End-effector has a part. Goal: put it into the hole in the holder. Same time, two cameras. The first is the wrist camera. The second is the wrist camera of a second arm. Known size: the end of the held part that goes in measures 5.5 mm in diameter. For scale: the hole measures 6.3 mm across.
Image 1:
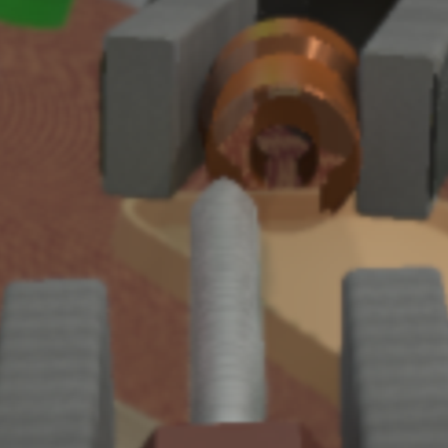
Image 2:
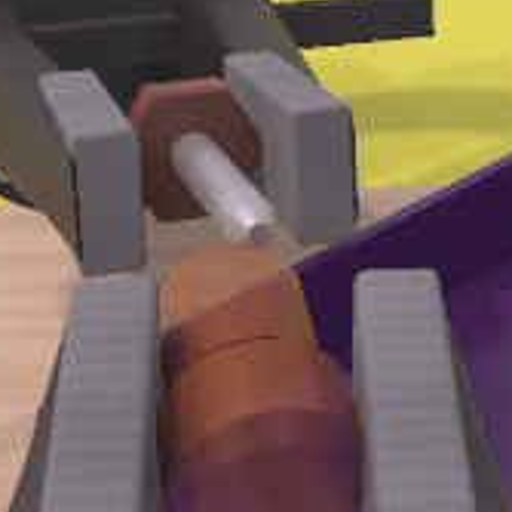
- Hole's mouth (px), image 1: (283, 159)
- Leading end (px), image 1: (223, 190)
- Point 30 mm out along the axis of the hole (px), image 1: (275, 272)
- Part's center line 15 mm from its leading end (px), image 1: (225, 314)
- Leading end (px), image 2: (259, 234)
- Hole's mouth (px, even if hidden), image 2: (225, 299)
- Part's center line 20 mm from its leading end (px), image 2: (217, 183)
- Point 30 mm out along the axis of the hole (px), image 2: (180, 115)
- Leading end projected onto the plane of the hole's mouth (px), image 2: (276, 294)
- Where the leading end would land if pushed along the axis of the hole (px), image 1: (228, 161)
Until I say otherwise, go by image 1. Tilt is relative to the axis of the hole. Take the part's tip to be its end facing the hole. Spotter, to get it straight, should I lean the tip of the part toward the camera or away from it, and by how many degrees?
Away from the camera, 22°
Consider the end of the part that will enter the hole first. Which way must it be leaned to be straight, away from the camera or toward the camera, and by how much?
Away from the camera, 22°
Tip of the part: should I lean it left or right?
Right.
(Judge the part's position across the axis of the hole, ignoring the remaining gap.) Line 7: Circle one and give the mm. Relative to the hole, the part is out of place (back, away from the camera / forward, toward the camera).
Back, away from the camera, 0.8 mm
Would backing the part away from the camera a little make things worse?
Yes
